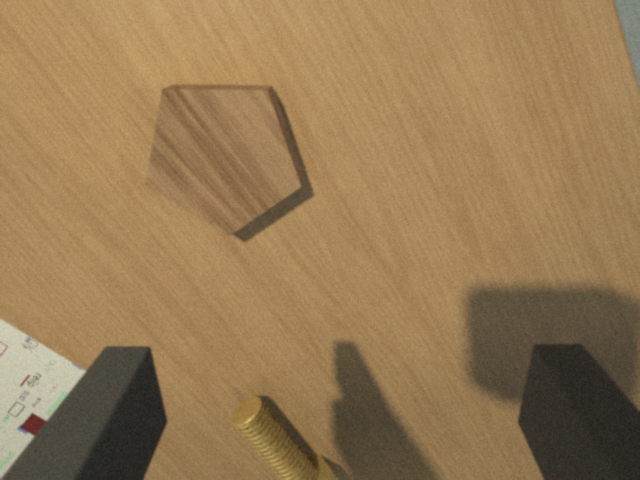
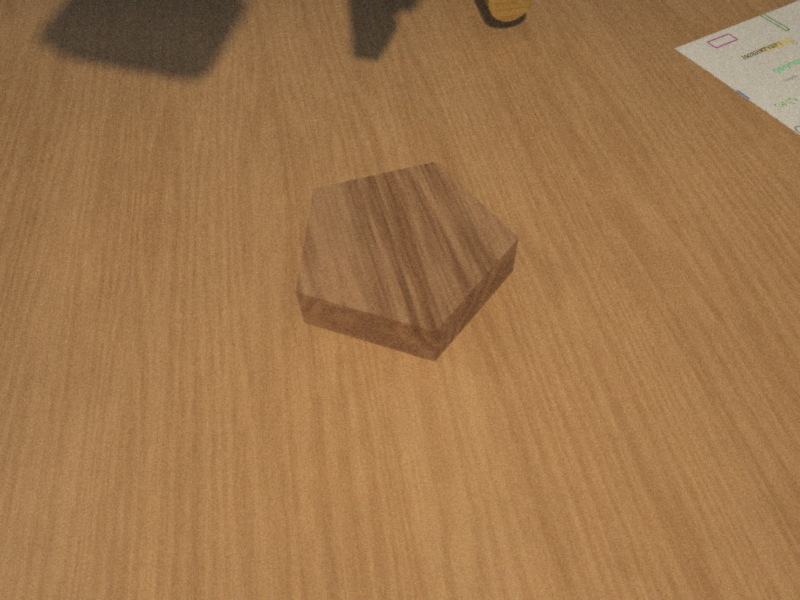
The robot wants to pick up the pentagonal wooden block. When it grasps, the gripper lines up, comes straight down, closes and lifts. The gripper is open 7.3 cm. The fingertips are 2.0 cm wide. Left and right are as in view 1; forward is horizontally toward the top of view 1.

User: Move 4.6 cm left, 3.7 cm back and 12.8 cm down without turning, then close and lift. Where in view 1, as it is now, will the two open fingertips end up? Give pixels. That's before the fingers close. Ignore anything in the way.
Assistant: [166, 255] and [315, 253]

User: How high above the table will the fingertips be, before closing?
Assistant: 0.3 cm

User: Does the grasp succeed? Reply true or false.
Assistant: false
